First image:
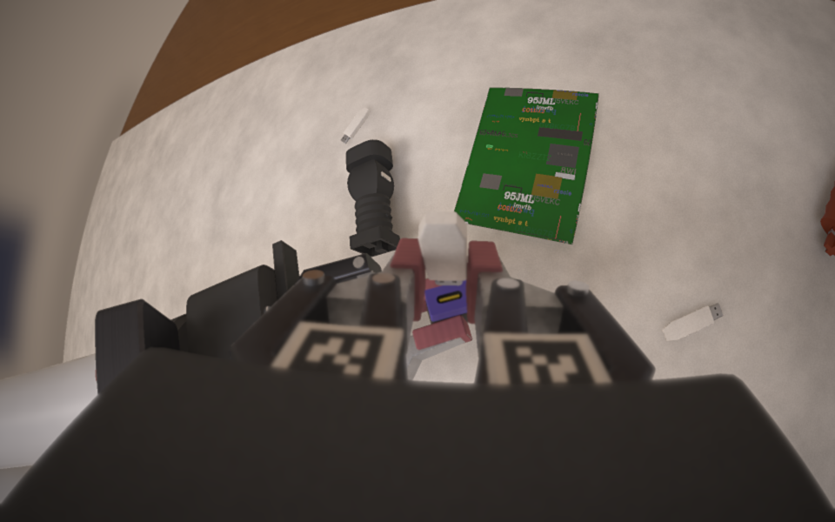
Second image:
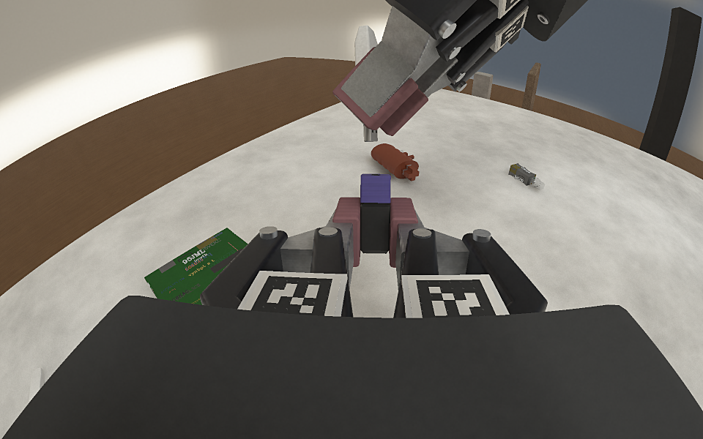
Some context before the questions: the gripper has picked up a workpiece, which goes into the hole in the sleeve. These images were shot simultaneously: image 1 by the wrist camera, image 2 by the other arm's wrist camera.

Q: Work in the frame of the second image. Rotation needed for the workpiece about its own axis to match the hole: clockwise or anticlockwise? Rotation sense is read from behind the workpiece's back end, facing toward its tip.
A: Anticlockwise

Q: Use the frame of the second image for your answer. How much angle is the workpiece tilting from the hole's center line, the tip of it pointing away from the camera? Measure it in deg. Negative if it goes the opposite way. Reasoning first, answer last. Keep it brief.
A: Tip at (371, 141)
30 mm back along its center line: (367, 50)
If it were straight, that would be at (370, 51)
The difference has a component of 1.5 px nearer to the camera
At about 1.0 px/mm, that's 1.5 / 1.0 = 1.5 mm
Its back end leans asin(1.5 / 30) = 3° that way, so its tip points further from the camera
So: 3

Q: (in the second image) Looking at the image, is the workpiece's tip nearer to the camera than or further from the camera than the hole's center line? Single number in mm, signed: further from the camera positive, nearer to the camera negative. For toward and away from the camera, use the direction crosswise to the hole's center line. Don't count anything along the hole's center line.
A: 0.0
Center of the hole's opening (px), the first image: (449, 297)
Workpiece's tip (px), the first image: (448, 281)
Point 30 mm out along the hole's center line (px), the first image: (451, 260)
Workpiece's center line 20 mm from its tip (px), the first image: (445, 253)
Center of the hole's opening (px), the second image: (375, 174)
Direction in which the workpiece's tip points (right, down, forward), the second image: [0.04, 0.97, 0.23]
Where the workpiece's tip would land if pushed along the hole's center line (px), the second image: (370, 174)
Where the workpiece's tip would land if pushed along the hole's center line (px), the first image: (448, 292)
